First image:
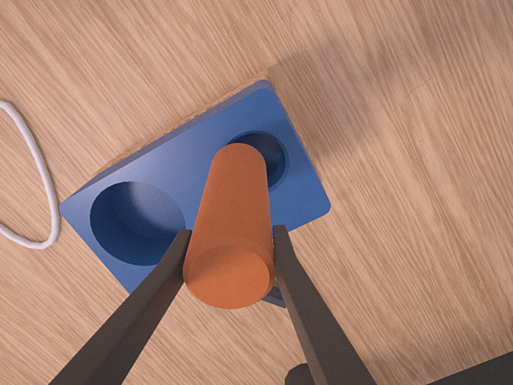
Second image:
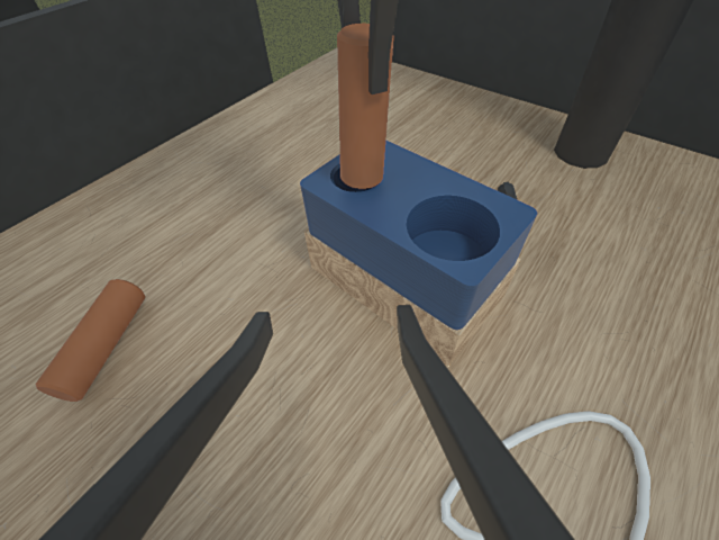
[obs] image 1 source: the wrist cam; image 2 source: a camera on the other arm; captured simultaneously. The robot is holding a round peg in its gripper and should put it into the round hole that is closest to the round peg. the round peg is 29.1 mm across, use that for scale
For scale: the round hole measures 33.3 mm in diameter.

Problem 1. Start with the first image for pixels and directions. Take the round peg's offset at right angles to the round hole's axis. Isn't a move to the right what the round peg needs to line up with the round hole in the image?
Yes

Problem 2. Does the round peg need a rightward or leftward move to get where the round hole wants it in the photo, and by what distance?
Rightward, 9 mm

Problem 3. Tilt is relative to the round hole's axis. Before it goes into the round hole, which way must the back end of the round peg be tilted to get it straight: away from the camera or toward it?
The back end must be tilted 3° toward the camera.

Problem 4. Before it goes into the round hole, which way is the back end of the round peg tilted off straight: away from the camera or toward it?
The back end is tilted 3° away from the camera.

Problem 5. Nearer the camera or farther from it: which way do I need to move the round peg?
Nearer the camera.

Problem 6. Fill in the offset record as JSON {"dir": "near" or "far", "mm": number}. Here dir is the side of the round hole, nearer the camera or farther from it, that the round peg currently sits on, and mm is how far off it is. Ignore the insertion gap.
{"dir": "far", "mm": 2}

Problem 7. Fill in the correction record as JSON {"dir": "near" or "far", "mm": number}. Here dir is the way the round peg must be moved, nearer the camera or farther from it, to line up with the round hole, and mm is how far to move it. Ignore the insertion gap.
{"dir": "near", "mm": 2}

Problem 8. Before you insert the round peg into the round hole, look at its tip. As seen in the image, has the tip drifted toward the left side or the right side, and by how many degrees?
The left side, 2 degrees

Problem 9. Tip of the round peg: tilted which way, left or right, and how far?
2° to the left
